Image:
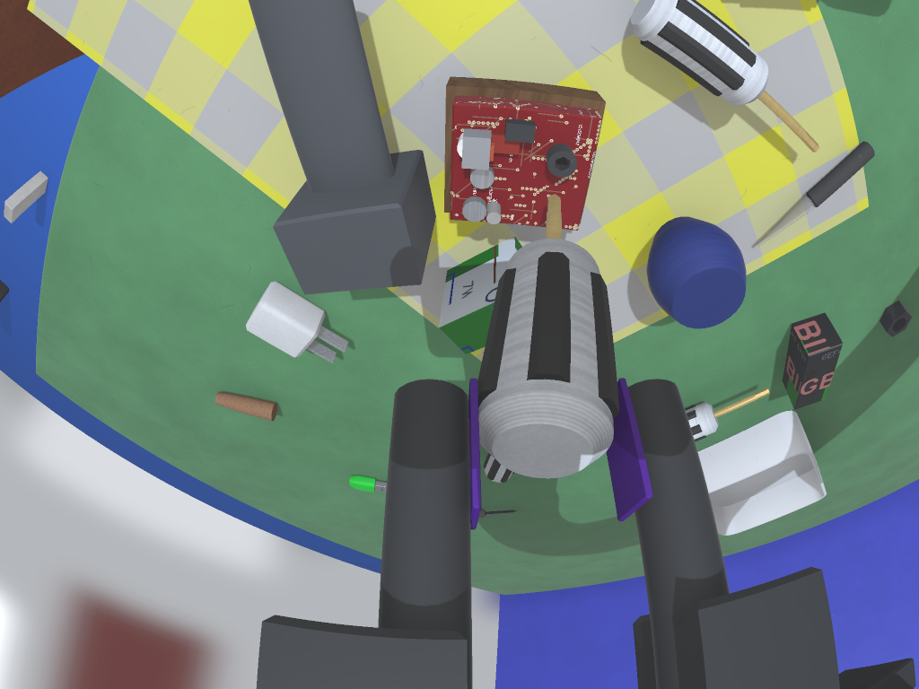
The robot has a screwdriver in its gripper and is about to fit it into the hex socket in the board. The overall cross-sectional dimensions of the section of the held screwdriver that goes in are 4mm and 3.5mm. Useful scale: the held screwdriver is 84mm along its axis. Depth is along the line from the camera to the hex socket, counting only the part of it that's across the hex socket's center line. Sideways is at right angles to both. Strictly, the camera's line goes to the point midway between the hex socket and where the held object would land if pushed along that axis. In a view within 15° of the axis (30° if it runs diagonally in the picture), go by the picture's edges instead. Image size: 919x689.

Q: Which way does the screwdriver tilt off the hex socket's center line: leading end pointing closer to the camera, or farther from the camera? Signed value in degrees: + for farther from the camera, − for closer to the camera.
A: 6
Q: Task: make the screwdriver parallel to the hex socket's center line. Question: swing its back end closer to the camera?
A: No
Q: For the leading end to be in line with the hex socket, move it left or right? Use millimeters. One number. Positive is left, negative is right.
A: -5.1
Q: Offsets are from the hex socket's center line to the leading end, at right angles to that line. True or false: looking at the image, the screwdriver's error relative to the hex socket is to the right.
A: False
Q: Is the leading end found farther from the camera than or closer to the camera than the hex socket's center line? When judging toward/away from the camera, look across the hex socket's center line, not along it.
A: Farther
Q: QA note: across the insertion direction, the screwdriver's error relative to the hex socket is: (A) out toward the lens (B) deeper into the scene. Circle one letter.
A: B
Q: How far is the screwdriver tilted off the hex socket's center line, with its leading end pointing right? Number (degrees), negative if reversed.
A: 5
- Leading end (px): [554, 199]
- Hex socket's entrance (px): [562, 164]
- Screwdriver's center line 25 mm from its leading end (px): [553, 241]
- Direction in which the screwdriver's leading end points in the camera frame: [0.19, -0.68, 0.71]
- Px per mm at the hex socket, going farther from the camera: 3.1
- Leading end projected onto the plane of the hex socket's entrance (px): [552, 194]
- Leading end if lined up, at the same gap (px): [564, 169]
